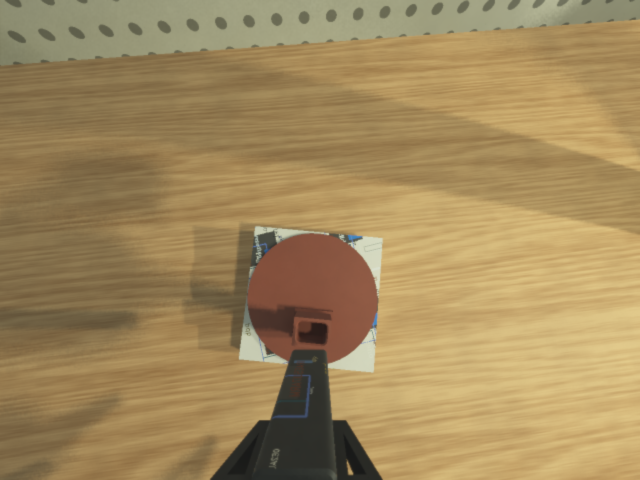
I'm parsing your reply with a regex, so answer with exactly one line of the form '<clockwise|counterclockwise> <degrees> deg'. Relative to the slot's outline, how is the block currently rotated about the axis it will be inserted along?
counterclockwise 5 deg
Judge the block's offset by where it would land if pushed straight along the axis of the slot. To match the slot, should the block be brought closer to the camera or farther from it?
Closer
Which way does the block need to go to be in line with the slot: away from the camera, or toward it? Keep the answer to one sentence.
It needs to go toward the camera.
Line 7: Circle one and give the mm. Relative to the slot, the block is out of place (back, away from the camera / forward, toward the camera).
Back, away from the camera, 6.6 mm
